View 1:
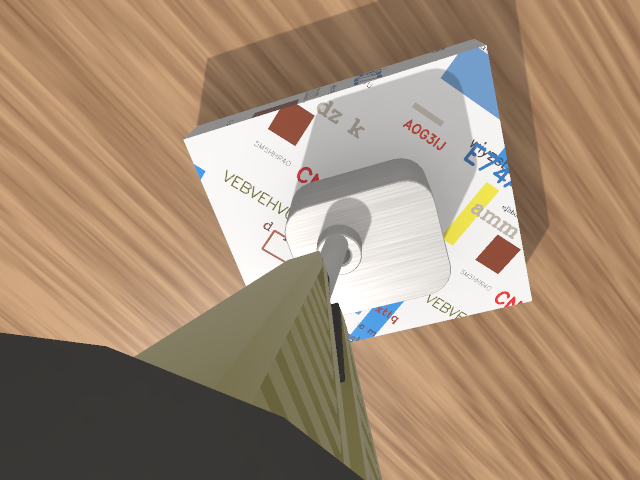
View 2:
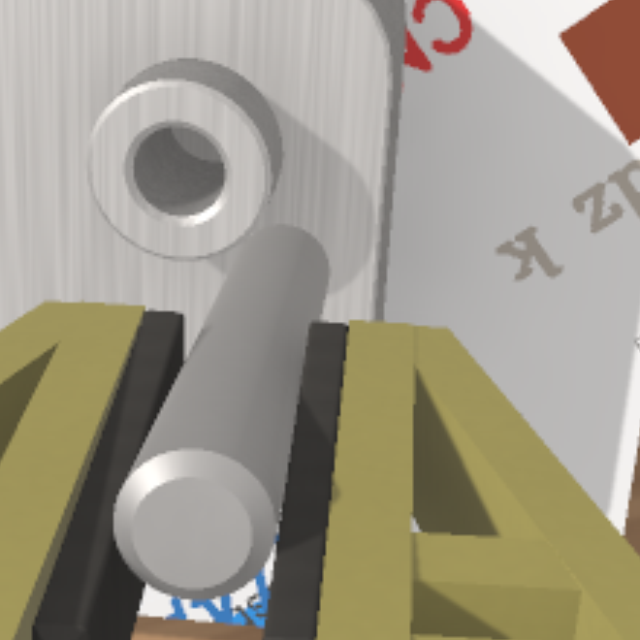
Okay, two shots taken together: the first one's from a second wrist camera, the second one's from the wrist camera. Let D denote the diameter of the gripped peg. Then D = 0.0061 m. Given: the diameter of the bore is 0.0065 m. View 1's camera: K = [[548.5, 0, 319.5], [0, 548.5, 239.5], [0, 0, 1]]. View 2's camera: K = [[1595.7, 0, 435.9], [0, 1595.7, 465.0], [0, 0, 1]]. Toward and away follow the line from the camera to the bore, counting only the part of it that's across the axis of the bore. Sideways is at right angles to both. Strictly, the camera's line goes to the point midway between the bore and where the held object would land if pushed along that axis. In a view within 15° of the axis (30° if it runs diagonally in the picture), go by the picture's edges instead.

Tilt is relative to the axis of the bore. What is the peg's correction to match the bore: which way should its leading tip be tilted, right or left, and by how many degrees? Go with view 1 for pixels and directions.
Left, 8 degrees
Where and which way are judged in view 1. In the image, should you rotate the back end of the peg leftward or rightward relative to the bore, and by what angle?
Rightward, 8°
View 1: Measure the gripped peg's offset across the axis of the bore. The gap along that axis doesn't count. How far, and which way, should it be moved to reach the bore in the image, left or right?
1 mm right
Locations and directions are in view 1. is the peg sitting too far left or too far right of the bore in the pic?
too far left
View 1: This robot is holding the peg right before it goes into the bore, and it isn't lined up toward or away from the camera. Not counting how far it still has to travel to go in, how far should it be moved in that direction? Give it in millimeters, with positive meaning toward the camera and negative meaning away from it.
-9 mm
